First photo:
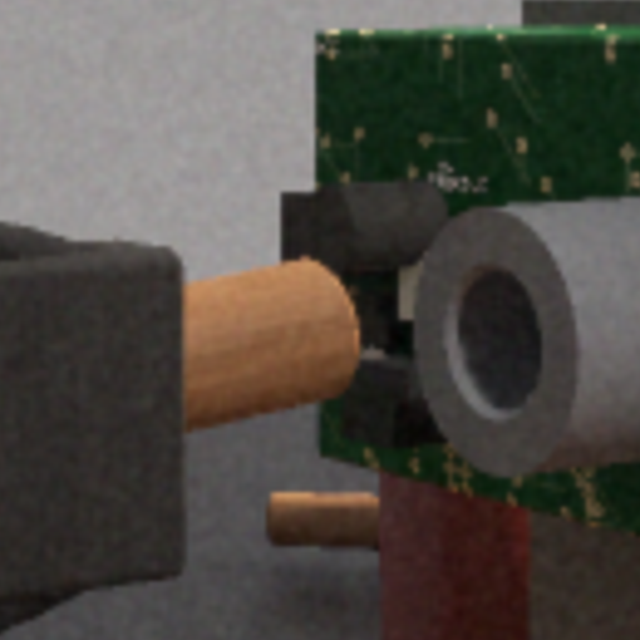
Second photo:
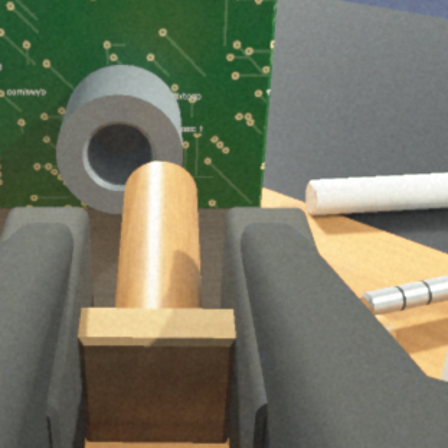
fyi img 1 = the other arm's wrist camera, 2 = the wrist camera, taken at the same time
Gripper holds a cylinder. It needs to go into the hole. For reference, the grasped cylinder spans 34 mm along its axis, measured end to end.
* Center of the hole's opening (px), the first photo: (492, 341)
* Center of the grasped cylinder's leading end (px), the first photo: (325, 326)
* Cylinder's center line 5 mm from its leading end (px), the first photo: (256, 342)
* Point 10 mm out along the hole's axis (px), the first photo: (368, 353)
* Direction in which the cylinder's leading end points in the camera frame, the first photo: [0.86, -0.13, 0.50]
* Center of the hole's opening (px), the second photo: (119, 156)
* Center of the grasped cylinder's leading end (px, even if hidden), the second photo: (160, 190)
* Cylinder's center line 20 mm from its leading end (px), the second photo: (158, 295)
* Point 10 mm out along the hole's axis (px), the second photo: (116, 187)
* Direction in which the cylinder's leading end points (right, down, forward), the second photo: [0.01, -0.64, 0.77]
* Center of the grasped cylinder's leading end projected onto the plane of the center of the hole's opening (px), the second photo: (160, 137)
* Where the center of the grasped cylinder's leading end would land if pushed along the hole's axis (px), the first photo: (546, 306)

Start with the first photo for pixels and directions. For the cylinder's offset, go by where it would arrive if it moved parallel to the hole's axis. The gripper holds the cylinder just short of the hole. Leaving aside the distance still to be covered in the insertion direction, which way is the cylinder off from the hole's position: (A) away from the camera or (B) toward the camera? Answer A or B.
B

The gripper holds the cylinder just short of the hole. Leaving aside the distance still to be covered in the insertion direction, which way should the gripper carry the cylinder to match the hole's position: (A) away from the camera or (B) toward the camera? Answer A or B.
A

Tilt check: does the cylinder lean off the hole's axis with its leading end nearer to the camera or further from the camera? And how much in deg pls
2° nearer

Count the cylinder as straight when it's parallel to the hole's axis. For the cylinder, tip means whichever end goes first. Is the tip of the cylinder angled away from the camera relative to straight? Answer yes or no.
no

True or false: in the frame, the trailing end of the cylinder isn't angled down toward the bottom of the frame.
False

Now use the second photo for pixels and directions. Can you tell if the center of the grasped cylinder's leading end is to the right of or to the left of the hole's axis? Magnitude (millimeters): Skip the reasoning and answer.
6 mm right

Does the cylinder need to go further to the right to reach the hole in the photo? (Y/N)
N
